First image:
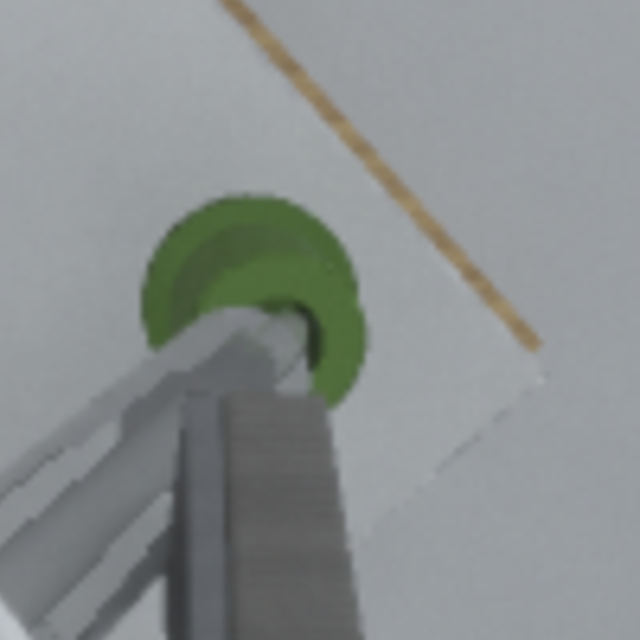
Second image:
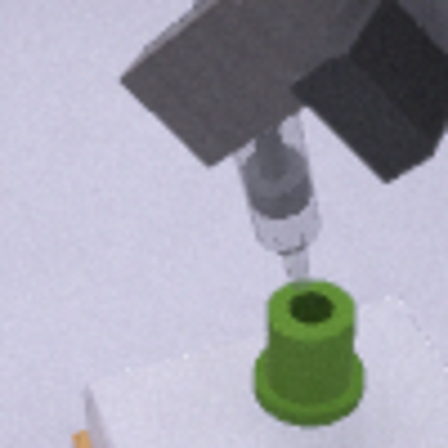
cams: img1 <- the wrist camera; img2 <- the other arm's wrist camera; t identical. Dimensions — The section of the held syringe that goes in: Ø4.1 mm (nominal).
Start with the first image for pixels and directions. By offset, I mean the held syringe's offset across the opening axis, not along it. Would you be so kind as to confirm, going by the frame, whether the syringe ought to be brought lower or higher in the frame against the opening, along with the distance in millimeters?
Lower, 1.9 mm
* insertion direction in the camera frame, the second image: [-0.01, 0.66, 0.75]
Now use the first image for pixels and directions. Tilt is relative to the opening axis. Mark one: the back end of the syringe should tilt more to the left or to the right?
right
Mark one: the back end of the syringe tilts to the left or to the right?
left
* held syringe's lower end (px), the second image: (300, 281)
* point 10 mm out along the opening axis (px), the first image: (298, 372)
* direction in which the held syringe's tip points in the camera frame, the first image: [0.29, -0.28, 0.91]
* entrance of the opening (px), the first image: (277, 343)
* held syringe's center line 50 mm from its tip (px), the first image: (100, 507)
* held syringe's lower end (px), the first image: (286, 333)
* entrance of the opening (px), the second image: (311, 308)
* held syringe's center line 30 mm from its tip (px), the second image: (275, 173)
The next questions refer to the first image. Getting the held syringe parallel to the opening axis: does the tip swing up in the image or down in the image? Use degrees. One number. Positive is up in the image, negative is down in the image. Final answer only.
1
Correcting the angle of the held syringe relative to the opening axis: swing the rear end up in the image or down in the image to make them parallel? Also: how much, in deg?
down, 1°
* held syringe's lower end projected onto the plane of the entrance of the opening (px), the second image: (299, 305)
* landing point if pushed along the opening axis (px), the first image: (276, 319)
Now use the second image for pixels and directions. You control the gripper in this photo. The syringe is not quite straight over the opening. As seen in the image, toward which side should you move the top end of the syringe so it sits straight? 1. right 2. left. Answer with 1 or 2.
1
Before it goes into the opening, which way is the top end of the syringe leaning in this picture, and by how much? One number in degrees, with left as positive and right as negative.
7°
